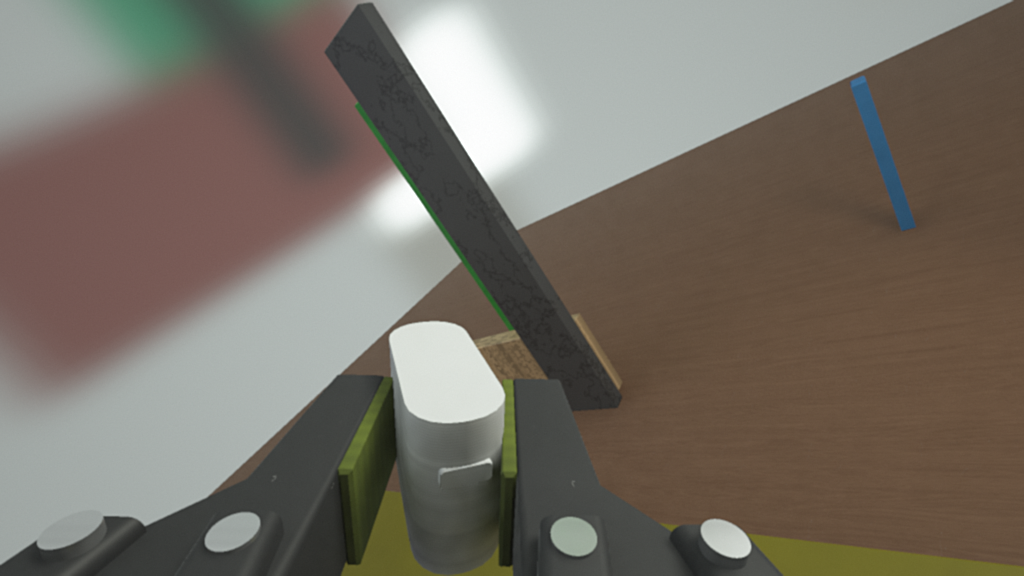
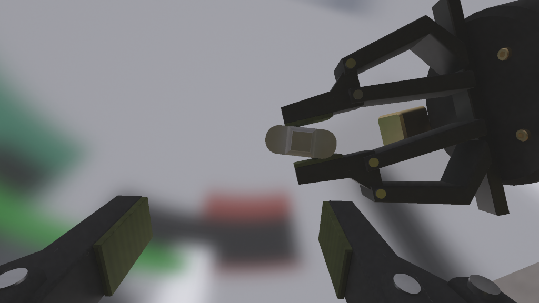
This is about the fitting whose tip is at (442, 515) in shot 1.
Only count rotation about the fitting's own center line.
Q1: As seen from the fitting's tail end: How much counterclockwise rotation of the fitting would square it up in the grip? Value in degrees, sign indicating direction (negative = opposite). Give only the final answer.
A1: -19.0
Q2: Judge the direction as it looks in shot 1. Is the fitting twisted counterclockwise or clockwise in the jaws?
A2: Counterclockwise
